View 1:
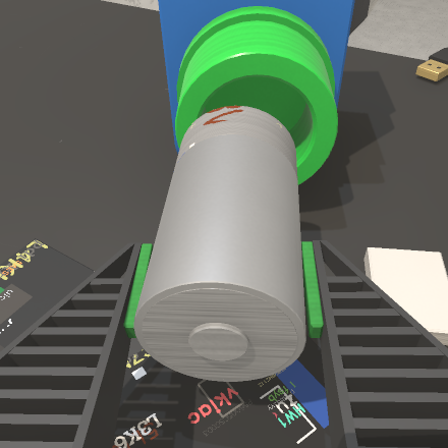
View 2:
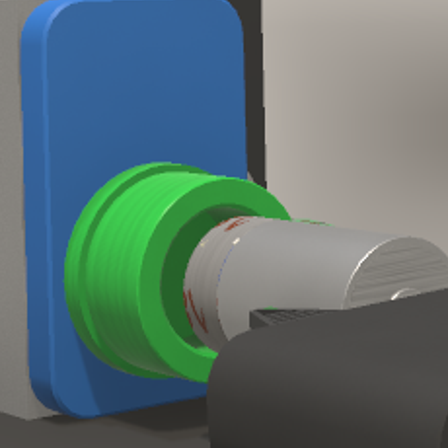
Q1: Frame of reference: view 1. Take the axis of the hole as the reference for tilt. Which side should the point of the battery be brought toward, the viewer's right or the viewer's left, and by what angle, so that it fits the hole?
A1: The viewer's left, 2°

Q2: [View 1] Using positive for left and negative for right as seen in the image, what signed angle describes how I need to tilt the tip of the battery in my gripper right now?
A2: 2°

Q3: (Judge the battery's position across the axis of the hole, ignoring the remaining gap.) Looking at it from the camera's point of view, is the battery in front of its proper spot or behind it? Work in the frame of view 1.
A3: front

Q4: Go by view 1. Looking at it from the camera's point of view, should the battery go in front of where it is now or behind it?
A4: behind

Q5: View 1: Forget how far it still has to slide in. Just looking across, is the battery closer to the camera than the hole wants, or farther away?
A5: closer

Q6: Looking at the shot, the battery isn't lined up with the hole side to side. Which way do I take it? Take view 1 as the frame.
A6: Right
